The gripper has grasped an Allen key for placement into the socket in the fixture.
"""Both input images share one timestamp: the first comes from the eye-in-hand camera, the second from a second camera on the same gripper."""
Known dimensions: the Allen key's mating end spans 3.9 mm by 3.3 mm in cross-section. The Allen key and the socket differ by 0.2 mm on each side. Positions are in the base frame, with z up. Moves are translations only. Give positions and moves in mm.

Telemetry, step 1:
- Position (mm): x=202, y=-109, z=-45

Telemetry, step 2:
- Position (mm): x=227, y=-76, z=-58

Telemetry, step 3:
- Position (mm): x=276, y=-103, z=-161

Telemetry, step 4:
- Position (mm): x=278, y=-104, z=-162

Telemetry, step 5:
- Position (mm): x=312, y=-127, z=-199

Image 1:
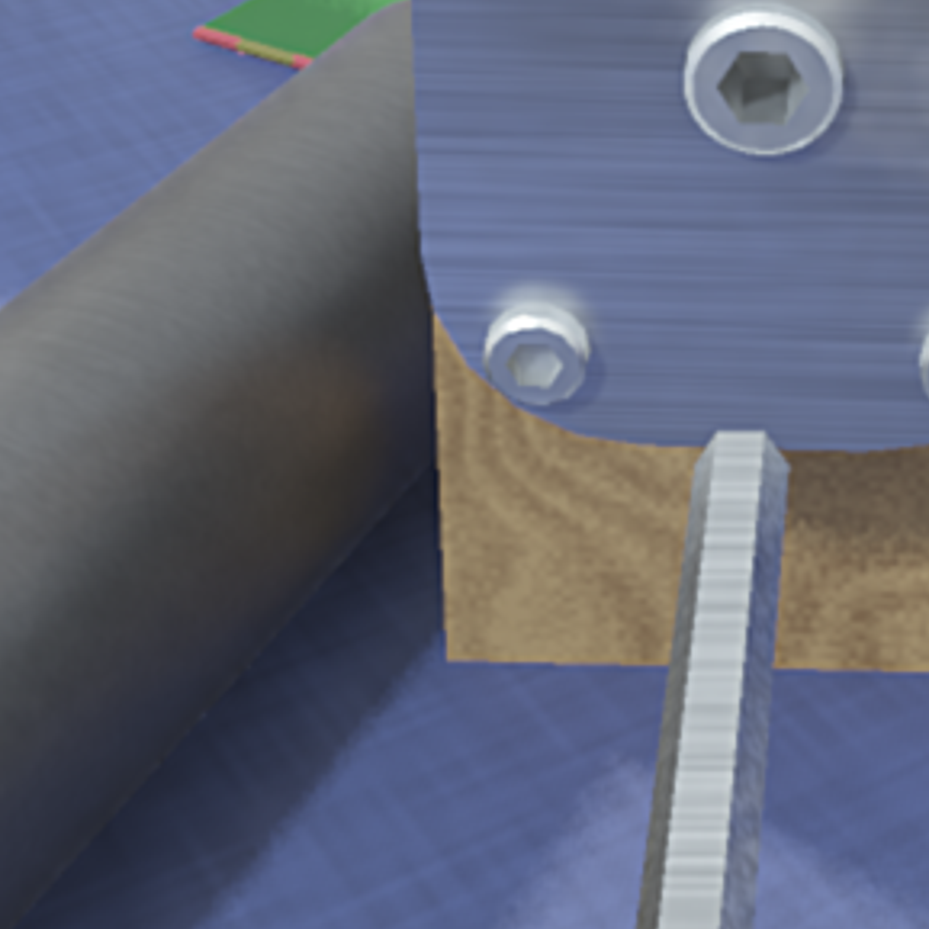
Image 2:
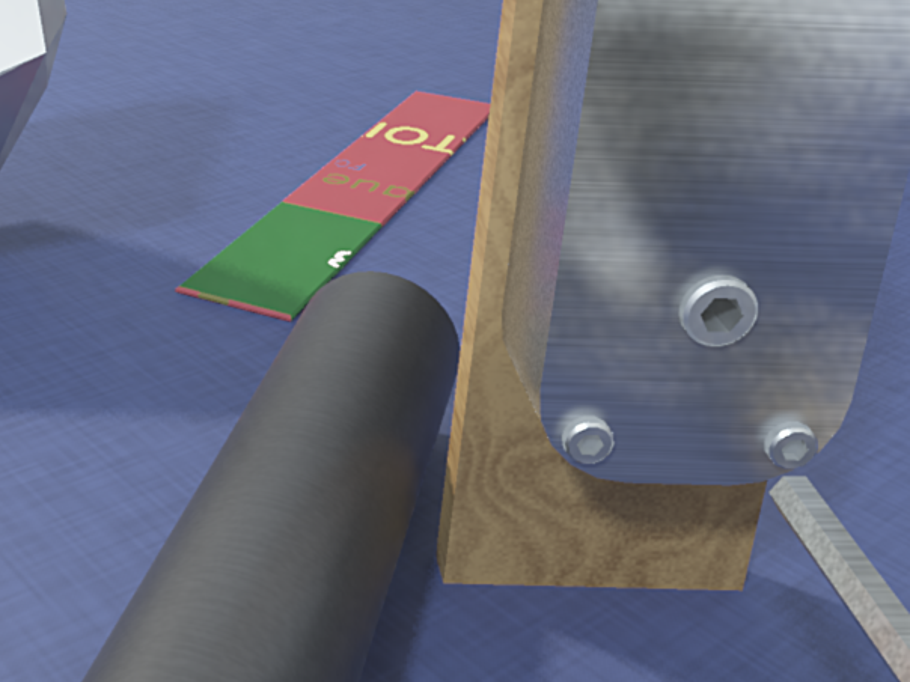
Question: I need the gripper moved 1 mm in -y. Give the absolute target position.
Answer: x=312, y=-128, z=-199
